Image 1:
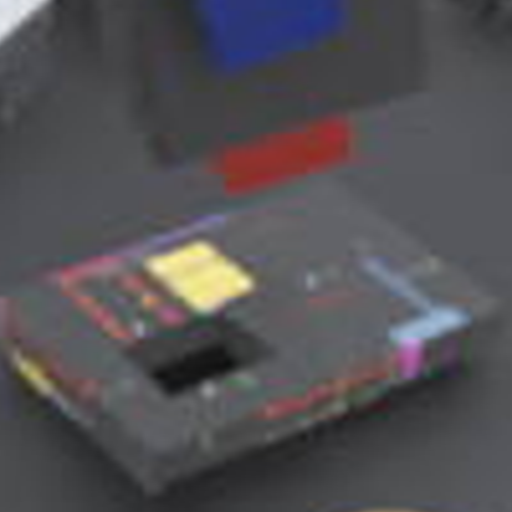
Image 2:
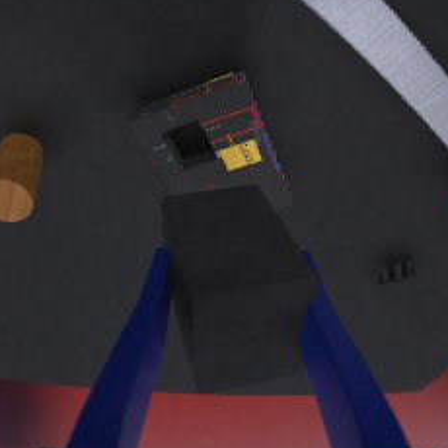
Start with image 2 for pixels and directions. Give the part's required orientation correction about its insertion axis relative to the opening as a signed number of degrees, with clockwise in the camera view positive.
-22.3°
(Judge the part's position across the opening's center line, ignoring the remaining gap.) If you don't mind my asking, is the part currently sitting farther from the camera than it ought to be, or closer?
farther
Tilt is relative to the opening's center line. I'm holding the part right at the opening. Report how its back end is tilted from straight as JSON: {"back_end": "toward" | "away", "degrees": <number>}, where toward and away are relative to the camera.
{"back_end": "toward", "degrees": 12.7}
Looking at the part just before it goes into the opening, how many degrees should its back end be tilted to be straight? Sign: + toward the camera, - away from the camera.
-12.7°
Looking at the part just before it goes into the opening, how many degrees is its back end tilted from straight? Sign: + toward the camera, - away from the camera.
+12.7°
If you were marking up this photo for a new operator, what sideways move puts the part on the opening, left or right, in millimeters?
Left, 3.6 mm
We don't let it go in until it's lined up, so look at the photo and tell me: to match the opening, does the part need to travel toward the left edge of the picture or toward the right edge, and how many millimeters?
Toward the left edge, 3.6 mm
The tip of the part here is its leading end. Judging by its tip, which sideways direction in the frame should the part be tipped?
Right
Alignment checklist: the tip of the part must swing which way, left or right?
right
